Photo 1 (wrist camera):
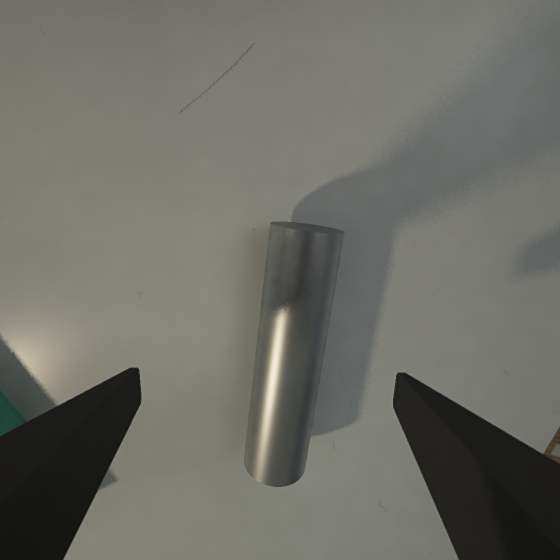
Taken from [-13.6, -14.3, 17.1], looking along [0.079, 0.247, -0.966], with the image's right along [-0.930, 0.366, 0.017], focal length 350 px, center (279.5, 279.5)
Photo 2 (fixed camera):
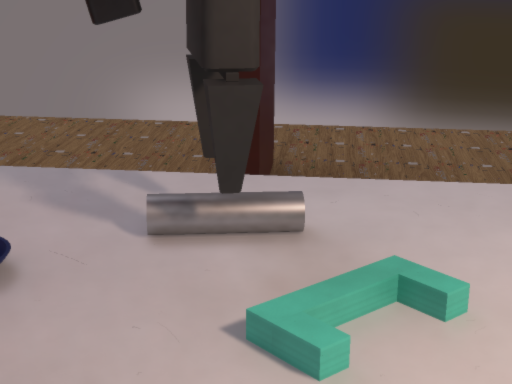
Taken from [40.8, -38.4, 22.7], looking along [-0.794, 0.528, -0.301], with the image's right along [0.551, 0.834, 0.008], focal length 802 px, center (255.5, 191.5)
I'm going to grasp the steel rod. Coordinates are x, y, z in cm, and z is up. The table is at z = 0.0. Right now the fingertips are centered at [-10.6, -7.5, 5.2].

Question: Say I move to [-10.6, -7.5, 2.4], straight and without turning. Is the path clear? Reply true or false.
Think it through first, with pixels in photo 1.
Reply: Path of the gripper's tip: [268, 386] to [269, 352]
Height above the table: 5.2 cm to 2.4 cm
Nothing is in the way.
Answer: true

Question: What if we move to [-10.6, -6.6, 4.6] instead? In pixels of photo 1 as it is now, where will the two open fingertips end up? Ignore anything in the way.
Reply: [156, 394] and [395, 398]

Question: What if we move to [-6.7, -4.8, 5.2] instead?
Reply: [84, 472] and [321, 475]
